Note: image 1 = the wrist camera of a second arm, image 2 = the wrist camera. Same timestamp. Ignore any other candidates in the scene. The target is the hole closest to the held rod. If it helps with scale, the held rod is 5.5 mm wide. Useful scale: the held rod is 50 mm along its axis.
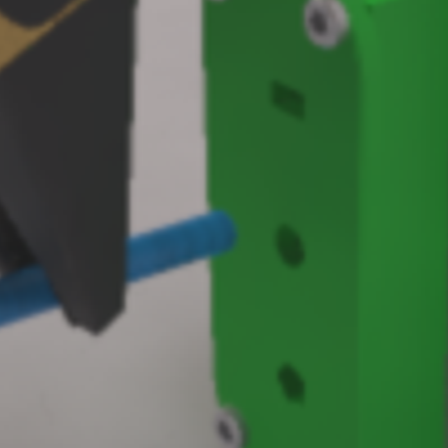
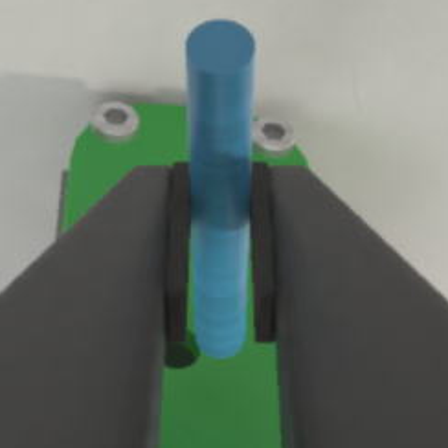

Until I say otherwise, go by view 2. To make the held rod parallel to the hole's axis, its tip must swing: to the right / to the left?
Left

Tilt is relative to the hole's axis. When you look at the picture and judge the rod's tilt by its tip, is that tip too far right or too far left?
The tip is too far right.

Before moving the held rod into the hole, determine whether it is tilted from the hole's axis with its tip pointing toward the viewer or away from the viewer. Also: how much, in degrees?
10° away

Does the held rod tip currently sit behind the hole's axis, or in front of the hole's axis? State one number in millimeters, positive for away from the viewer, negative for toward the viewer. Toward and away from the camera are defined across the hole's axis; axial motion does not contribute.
-2.6

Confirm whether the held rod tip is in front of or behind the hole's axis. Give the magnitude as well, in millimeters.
2.6 mm in front

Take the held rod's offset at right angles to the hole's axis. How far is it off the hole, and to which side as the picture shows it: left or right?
4.5 mm to the right

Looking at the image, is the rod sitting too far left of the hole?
No
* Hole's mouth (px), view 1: [289, 246]
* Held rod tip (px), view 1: [220, 230]
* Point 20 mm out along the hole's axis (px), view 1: [162, 297]
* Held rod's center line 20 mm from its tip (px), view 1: [104, 268]
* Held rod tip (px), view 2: [220, 334]
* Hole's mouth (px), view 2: [175, 347]
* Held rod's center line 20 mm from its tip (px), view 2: [220, 241]
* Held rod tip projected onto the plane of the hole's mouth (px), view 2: [209, 375]
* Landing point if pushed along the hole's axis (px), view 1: [270, 212]
